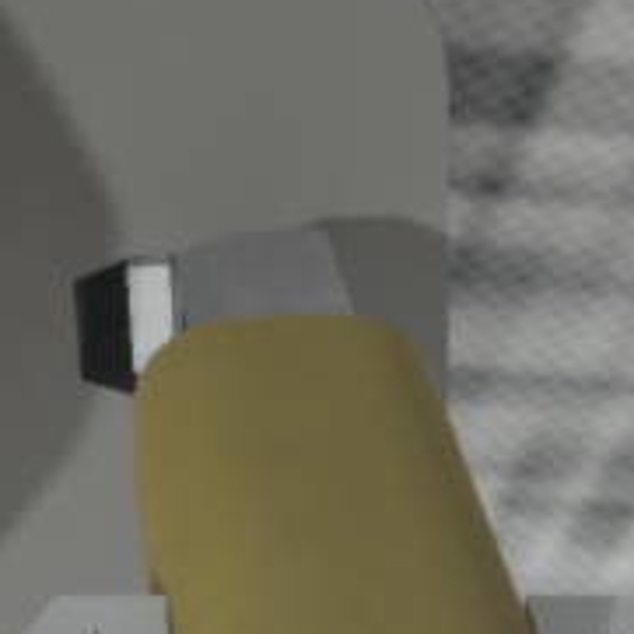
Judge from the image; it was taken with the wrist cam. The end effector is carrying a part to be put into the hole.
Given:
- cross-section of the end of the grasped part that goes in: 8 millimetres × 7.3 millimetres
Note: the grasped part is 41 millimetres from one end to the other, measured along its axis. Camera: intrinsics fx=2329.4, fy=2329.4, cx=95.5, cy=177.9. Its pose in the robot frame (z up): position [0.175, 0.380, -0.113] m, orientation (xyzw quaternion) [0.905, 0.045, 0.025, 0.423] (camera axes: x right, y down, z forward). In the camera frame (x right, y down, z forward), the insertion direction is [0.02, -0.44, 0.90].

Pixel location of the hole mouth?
(151, 327)

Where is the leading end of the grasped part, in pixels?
(246, 301)

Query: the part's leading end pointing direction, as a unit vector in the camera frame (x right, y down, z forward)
[-0.07, -0.43, 0.90]

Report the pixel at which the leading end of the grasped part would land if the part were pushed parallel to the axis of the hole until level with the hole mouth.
(241, 236)

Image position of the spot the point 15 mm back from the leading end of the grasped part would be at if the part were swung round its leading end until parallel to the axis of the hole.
(259, 470)

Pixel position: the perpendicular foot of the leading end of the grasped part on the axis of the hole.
(151, 396)

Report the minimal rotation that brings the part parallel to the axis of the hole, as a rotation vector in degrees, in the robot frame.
[1, -4, 2]

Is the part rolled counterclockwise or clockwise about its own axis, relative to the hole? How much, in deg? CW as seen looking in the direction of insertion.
4 deg clockwise

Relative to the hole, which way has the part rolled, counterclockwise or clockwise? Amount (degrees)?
4 deg clockwise

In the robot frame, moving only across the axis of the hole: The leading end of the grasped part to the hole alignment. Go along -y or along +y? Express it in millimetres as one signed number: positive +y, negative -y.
-5.4

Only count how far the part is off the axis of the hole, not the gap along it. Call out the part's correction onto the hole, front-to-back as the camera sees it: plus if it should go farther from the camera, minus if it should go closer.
+5.2 mm

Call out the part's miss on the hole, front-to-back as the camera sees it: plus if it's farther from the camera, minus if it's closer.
-5.2 mm

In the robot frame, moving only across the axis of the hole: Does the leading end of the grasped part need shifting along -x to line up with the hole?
Yes

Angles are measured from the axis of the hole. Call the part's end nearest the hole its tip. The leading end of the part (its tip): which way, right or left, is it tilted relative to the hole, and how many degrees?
Left, 5°

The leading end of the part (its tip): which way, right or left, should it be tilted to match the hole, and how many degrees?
Right, 5°
